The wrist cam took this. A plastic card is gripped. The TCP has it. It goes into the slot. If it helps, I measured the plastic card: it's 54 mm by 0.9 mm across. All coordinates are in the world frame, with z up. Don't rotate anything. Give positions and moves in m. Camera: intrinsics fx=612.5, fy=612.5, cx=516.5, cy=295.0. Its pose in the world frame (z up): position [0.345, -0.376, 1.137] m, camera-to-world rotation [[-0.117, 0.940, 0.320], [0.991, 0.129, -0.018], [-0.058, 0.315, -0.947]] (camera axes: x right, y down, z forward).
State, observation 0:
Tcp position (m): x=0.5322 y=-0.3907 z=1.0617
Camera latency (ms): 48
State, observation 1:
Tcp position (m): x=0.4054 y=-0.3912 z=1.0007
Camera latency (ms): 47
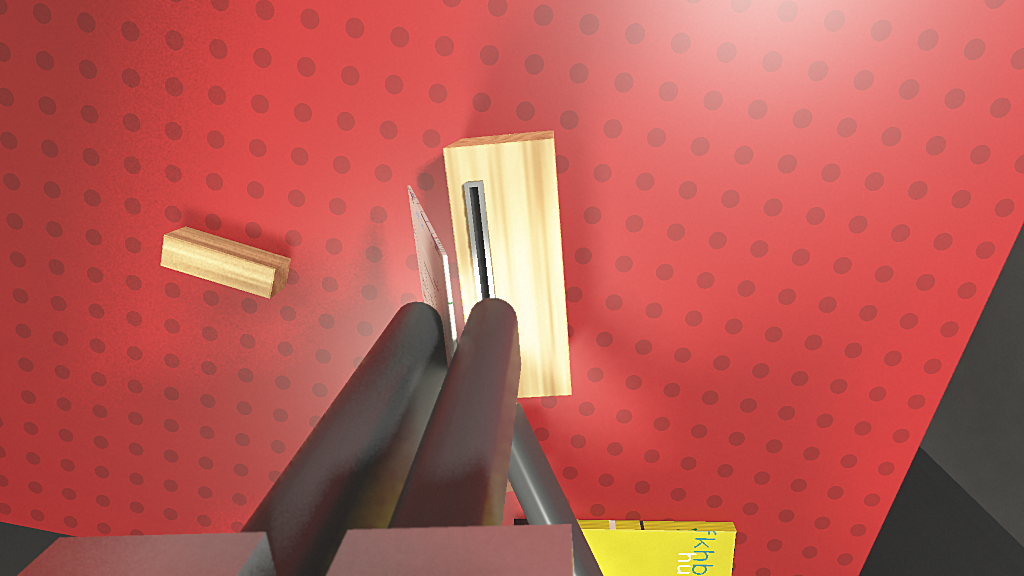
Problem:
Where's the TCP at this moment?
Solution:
x=0.4054 y=-0.3912 z=1.0007
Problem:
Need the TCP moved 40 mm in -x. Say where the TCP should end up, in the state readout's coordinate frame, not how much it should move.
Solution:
x=0.3654 y=-0.3912 z=1.0007
